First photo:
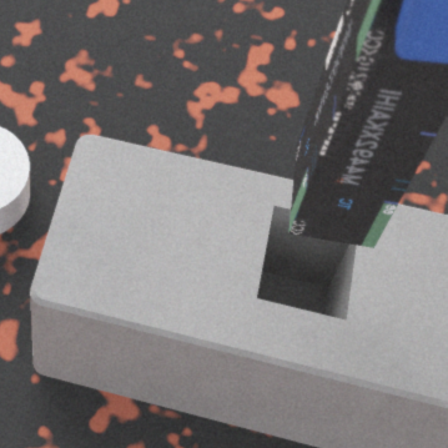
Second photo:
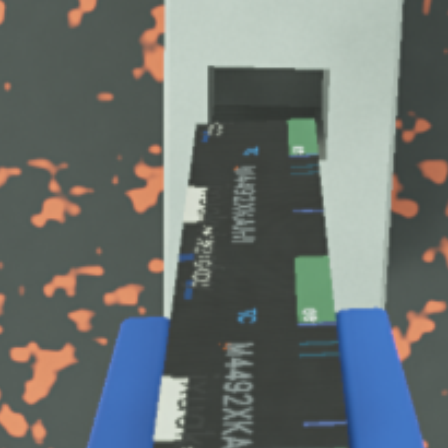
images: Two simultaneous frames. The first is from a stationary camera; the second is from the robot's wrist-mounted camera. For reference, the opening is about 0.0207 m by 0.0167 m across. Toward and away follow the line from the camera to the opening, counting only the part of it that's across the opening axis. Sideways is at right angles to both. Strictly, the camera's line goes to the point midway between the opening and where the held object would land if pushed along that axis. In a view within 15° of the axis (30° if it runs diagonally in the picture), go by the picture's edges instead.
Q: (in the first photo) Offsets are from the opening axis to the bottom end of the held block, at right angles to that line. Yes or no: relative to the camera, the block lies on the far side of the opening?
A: Yes
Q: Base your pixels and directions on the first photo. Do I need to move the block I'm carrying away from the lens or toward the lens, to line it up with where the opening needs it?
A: I need to move it toward the lens.
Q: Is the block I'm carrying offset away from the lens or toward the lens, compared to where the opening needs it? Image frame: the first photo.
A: It's offset away from the lens.
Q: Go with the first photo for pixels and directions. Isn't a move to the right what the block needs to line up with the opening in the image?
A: Yes
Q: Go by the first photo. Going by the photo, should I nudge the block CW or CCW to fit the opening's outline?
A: Nudge it 4° CW.
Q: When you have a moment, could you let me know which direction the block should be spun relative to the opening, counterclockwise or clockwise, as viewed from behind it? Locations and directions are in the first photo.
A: Clockwise
